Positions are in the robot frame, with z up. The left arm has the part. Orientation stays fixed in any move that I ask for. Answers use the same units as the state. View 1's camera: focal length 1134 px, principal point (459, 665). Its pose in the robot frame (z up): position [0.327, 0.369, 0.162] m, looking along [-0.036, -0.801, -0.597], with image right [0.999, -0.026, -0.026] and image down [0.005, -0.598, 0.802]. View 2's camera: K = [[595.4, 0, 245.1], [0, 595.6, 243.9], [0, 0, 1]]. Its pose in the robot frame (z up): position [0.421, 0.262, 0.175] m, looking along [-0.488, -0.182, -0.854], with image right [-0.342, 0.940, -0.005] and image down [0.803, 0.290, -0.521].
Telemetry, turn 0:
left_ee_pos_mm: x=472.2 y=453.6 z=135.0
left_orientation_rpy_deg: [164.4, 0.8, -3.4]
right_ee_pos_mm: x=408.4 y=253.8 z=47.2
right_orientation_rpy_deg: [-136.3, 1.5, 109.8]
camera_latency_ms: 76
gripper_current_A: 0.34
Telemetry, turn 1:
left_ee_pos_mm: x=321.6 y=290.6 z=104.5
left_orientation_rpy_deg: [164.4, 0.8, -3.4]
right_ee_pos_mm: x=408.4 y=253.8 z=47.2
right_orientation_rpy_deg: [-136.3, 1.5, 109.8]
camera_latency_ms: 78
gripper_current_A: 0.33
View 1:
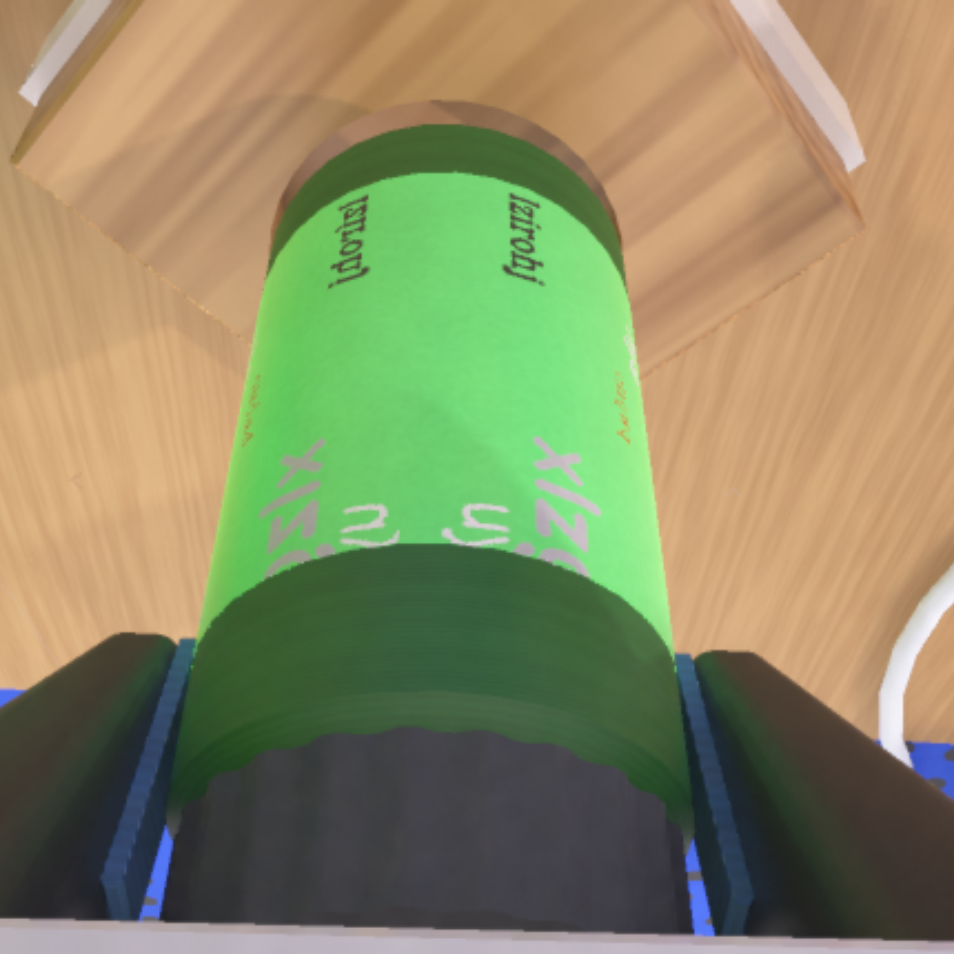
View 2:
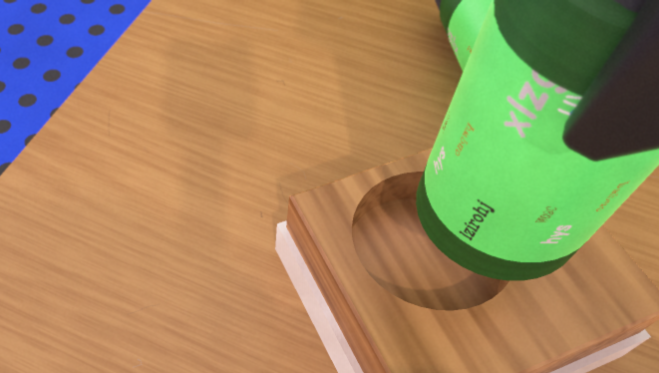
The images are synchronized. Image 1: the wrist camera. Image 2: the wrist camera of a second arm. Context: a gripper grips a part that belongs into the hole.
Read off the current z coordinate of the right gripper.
47.2
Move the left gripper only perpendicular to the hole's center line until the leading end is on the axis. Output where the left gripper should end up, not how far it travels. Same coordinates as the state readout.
x=320.5 y=279.9 z=104.5
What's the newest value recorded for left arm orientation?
[164.4, 0.8, -3.4]
